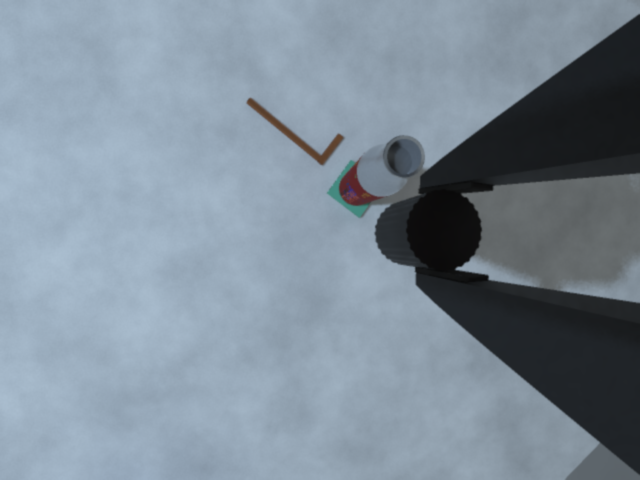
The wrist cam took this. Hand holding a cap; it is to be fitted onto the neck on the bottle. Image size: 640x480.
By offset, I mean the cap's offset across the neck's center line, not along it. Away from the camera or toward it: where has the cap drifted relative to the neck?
Toward it
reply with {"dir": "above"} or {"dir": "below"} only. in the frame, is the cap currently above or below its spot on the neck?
{"dir": "below"}
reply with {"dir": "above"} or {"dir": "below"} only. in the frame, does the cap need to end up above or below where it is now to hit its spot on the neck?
{"dir": "above"}
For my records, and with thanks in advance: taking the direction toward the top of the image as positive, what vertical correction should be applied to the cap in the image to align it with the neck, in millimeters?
+31 mm
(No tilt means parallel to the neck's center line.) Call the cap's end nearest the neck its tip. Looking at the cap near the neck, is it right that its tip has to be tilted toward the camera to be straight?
No
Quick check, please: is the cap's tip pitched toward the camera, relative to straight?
Yes
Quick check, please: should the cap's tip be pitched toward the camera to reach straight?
No
